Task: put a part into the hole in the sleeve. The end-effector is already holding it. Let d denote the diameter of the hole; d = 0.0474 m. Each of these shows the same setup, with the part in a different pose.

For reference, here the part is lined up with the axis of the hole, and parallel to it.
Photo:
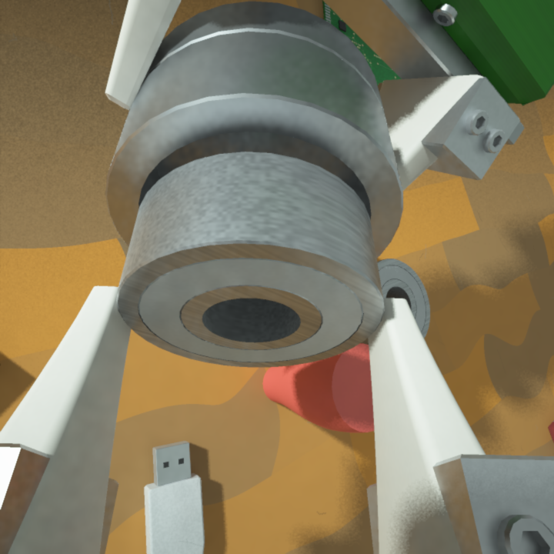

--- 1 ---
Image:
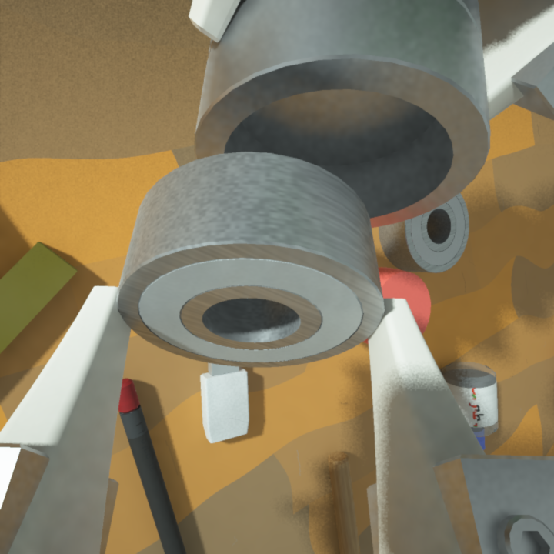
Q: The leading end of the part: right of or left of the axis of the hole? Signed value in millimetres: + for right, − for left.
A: -15

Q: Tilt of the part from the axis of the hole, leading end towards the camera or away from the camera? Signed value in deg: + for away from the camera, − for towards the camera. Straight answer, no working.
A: 16

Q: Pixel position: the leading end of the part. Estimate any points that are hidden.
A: (254, 245)

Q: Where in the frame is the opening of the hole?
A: (332, 173)

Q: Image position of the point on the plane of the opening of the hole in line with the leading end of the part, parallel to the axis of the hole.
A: (263, 167)

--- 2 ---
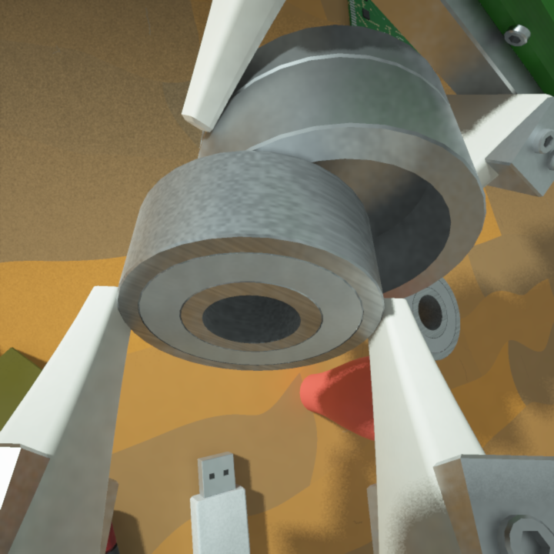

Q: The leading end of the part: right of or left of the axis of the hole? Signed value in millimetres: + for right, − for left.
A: -16

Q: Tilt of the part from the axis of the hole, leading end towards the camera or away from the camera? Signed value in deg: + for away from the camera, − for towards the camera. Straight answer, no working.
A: 2

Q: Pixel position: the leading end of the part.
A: (254, 246)

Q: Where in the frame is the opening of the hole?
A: (330, 249)

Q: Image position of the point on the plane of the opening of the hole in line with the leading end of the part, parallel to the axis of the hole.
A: (254, 242)

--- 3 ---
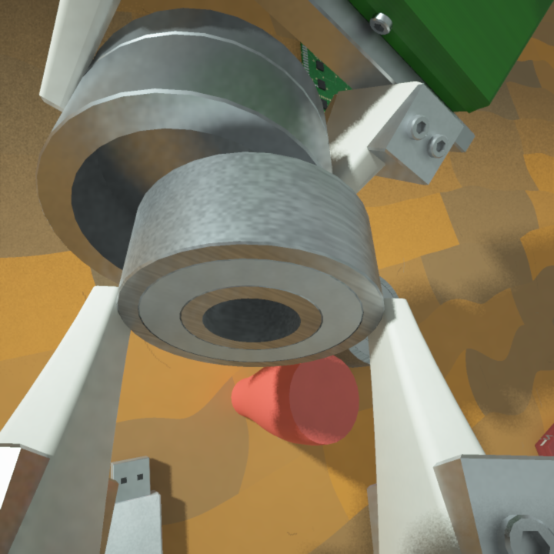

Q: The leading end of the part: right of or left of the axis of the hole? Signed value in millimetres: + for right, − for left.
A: 13

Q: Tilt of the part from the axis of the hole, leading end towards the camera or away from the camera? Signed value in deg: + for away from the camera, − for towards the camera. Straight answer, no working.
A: -3

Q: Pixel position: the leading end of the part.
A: (253, 244)

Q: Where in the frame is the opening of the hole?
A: (193, 230)

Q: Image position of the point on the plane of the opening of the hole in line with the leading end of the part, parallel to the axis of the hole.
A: (254, 232)

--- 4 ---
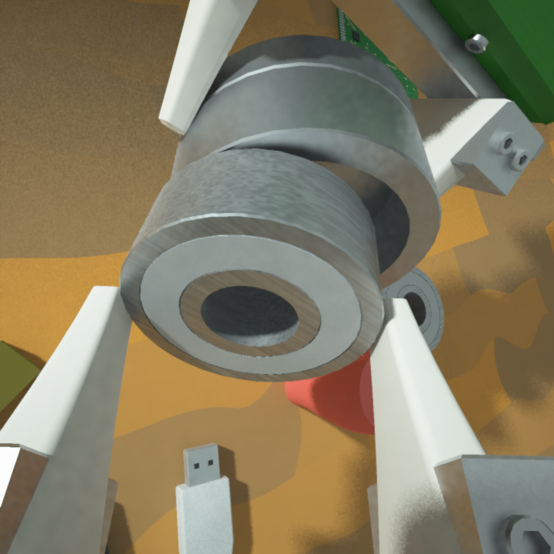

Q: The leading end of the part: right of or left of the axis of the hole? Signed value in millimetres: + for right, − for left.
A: -8

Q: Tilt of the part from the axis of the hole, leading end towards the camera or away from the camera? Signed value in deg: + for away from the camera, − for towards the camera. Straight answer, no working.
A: 10

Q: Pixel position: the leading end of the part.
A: (261, 251)

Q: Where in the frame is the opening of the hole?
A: (299, 245)

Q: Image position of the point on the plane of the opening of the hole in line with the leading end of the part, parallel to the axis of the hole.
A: (262, 234)

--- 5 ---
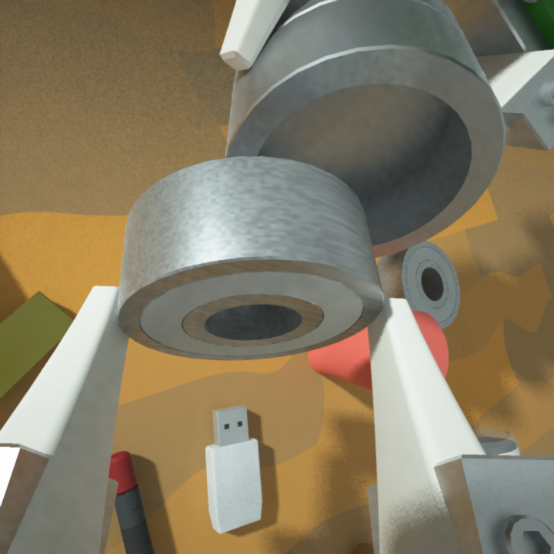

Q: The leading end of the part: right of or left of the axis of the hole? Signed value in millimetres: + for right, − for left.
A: -24

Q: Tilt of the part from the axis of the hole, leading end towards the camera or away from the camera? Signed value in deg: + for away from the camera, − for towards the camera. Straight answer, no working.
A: -6

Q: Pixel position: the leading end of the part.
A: (248, 242)

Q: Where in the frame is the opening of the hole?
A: (356, 185)

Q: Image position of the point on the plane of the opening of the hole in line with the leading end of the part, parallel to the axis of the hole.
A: (251, 182)
